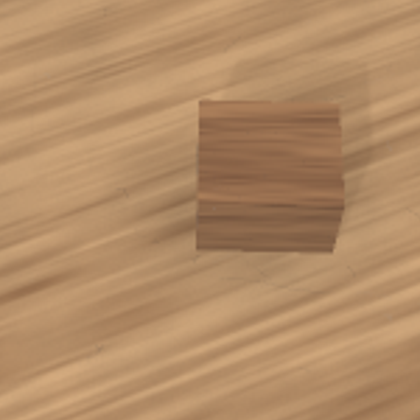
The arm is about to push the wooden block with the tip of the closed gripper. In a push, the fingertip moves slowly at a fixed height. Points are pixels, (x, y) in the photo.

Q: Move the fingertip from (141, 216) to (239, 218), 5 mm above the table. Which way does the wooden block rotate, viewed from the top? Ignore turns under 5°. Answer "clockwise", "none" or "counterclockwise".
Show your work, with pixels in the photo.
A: In the photo, it goes mostly right.
The center of mass is at (266, 177). Projected to the push's height, it's at (264, 195).
The push's line passes below the center of mass.
Pushing right, below the center of mass, turns it counterclockwise.
Answer: counterclockwise
